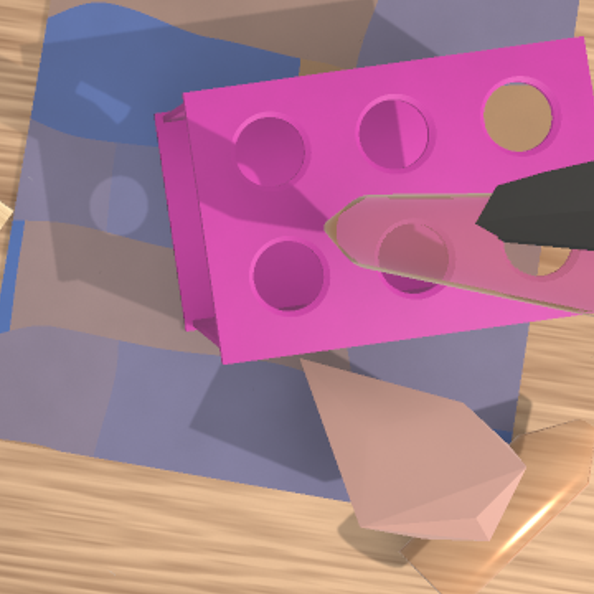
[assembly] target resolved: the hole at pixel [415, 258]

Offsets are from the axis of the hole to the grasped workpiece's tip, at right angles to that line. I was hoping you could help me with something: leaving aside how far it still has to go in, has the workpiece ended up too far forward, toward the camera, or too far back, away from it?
forward

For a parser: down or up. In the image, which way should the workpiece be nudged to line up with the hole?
down

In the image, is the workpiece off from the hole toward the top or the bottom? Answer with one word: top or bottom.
top
